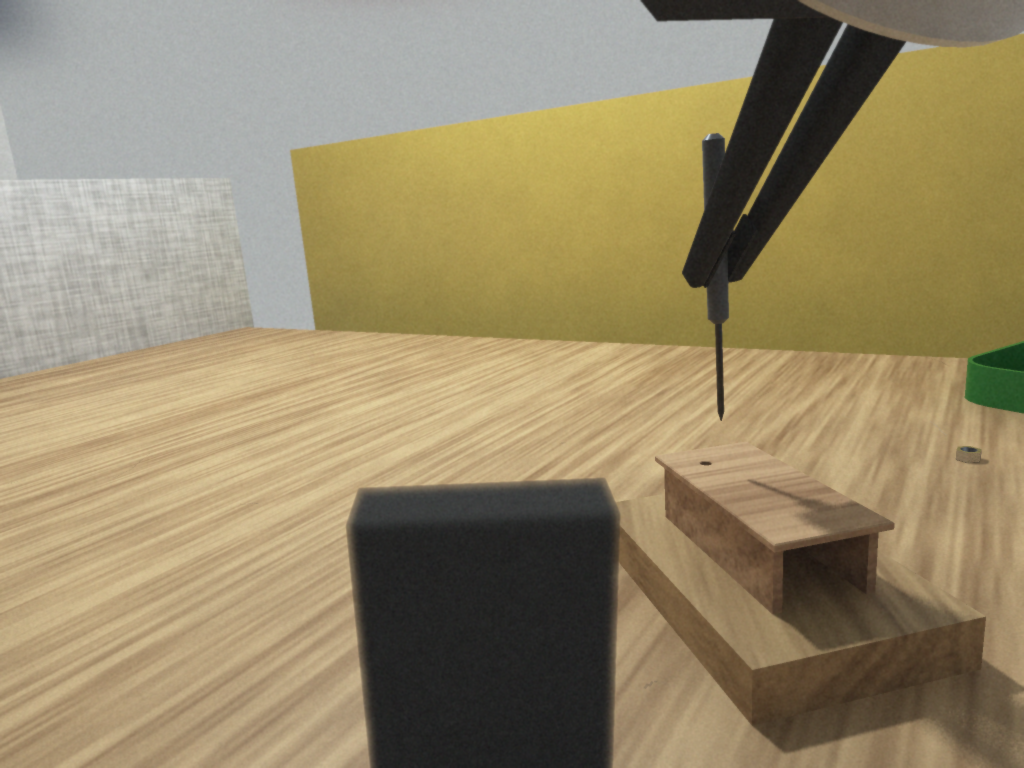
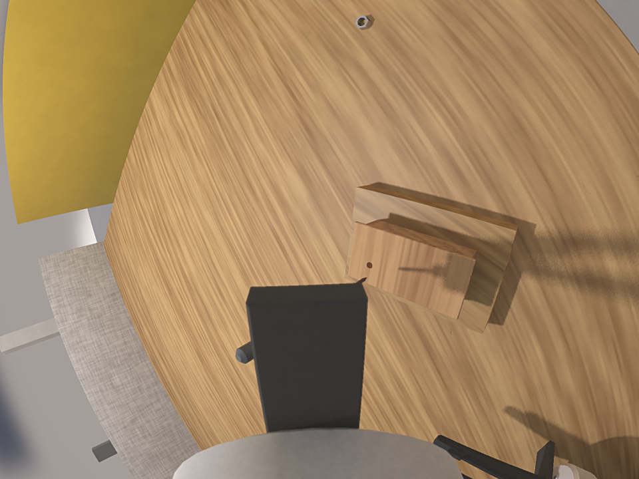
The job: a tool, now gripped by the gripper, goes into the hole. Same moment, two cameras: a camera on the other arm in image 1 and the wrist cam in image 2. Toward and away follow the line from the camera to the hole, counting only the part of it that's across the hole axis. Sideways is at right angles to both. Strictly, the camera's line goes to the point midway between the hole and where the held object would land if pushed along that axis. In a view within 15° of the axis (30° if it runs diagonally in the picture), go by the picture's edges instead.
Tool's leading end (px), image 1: x=721, y=421
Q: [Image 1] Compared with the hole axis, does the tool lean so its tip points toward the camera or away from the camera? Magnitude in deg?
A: Away, 1°
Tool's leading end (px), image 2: x=366, y=277
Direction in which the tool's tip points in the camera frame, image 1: [0.10, 0.96, 0.25]
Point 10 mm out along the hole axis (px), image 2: x=361, y=270
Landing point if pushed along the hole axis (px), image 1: x=721, y=470
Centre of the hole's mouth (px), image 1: x=706, y=463
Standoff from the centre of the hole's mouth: 18 mm
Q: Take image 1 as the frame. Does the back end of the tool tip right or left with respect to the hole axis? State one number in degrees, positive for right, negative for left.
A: -1
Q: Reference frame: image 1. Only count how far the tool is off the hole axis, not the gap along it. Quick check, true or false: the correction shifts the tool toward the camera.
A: False
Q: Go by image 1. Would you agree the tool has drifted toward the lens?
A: Yes
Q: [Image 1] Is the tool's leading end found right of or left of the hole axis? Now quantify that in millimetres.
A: Right, 5 mm
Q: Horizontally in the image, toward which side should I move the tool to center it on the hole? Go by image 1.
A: The left.
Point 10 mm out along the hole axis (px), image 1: x=705, y=436
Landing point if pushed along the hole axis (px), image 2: x=381, y=268
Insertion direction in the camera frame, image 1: [0.07, 0.97, 0.24]
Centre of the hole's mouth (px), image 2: x=369, y=265
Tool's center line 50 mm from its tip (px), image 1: x=716, y=271
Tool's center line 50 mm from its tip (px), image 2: x=309, y=314
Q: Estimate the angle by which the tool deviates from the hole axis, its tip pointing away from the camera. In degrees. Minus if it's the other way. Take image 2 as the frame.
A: -1
